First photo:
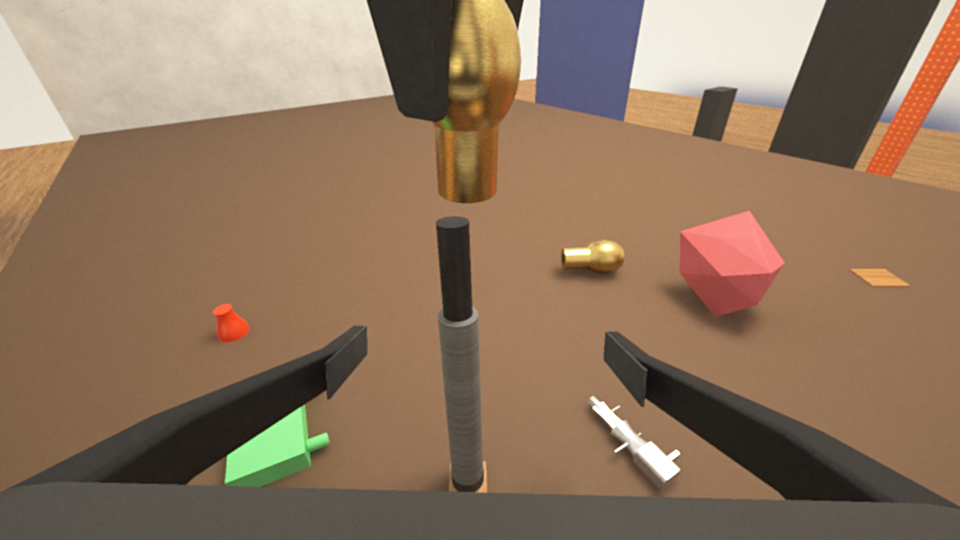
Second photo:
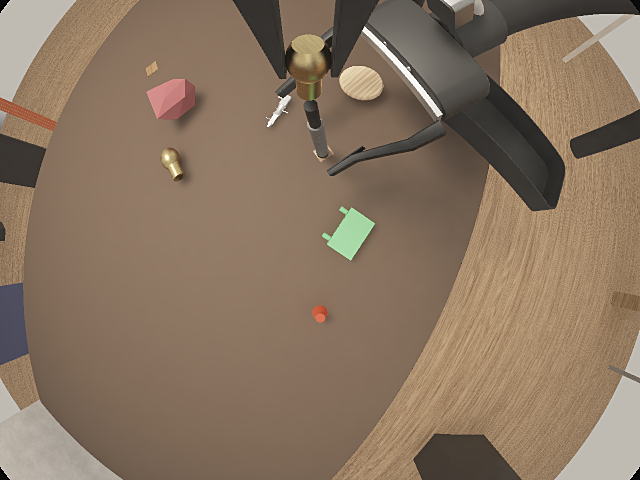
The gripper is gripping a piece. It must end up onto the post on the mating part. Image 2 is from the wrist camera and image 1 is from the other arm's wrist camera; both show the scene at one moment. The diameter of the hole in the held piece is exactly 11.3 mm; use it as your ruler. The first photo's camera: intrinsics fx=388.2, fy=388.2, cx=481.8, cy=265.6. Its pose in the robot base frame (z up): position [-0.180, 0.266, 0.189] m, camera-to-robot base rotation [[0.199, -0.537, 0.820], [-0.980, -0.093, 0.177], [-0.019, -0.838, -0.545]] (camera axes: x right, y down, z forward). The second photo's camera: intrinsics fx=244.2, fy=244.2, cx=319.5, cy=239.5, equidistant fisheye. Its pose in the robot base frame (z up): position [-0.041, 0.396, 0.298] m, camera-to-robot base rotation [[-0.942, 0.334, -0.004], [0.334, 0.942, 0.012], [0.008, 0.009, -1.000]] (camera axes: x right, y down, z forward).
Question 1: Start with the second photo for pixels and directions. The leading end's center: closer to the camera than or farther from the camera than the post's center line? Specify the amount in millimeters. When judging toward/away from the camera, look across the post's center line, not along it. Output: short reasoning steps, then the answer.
The second photo: leading end at (309, 91), post at (310, 105)
The first photo: leading end at (467, 190), post at (452, 221)
Let g be the gap along the axis, d the offset away from the second photo's camera, and s the offset to the right in the second photo
s ≈ 1.6 mm
In the second photo it looks 10.9 mm out along the axis: 0.48 g + 0.88 d - 0.01 s = 10.9
In the first photo it looks 9.2 mm out along the axis: 0.94 g - 0.14 d - 0.32 s = 9.2
Solving: g = 11.3 mm, d = 6.3 mm
Answer: farther, 6.3 mm

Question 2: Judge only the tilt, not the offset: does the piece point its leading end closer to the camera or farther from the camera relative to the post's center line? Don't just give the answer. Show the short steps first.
If it were straight, the piece would be seen about 32° from end-on
It's seen about 37° from end-on
Its tail end leans 37 - 32 = 5° farther from the camera, so its leading end points closer to the camera
Answer: closer

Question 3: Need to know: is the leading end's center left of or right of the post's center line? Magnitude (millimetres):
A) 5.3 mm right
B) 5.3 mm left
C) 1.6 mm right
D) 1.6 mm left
C
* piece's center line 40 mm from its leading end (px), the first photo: (465, 40)
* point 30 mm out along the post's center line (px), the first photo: (446, 125)
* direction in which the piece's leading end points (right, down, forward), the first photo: [-0.01, 0.82, 0.58]
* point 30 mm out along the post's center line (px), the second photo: (305, 85)
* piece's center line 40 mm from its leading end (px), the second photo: (308, 53)
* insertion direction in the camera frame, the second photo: [0.08, -0.07, 0.99]
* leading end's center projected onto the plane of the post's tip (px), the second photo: (310, 98)
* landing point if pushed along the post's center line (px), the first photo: (468, 225)
